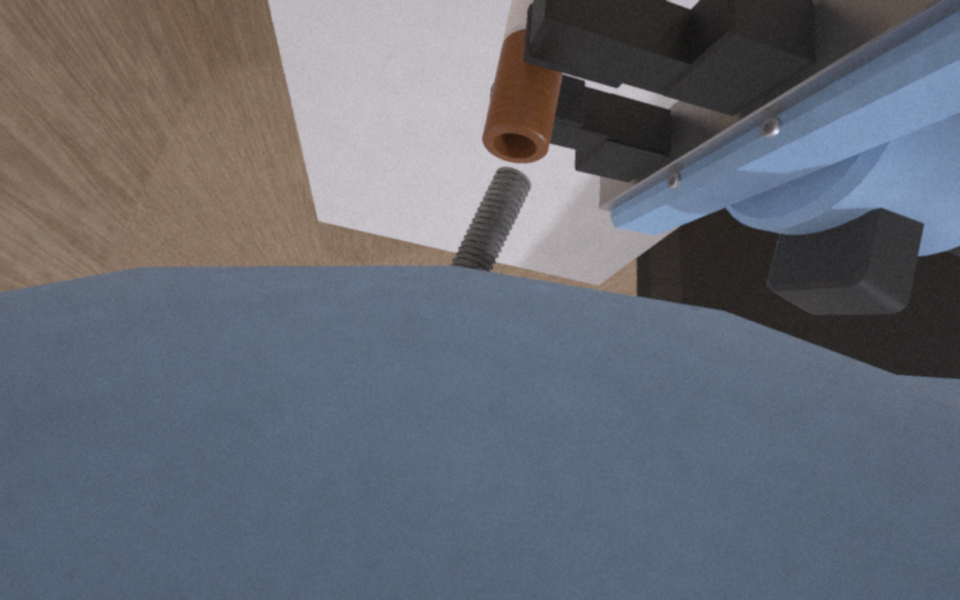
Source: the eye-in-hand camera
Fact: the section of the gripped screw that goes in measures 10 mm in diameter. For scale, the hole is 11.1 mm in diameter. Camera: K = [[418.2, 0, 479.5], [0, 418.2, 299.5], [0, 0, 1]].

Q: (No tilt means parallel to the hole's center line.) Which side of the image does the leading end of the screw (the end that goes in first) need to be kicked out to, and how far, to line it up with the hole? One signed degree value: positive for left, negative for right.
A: 14°
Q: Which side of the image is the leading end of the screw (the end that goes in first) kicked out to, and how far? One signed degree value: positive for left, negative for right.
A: -14°
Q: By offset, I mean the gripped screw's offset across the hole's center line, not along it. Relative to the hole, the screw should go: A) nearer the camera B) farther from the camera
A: A
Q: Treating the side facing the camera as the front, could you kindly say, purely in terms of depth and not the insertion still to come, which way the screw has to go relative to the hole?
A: Toward the front
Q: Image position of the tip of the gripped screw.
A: (514, 178)
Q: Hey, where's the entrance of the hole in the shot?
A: (514, 146)
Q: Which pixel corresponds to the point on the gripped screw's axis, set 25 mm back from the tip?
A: (472, 265)
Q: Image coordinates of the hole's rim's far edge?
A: (512, 157)
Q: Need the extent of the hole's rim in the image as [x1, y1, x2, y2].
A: [492, 133, 536, 158]
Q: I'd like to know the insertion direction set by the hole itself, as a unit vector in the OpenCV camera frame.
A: [0.19, -0.96, 0.18]
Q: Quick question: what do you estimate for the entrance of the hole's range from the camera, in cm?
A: 11.2 cm
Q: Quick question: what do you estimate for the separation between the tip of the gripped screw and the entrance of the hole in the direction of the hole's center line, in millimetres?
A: 7.3 mm
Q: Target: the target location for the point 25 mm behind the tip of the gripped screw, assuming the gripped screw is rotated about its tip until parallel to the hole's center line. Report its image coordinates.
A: (495, 272)
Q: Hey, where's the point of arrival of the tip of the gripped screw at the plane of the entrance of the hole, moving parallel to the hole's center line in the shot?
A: (519, 151)
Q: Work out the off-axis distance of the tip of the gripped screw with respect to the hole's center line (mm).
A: 2.5 mm
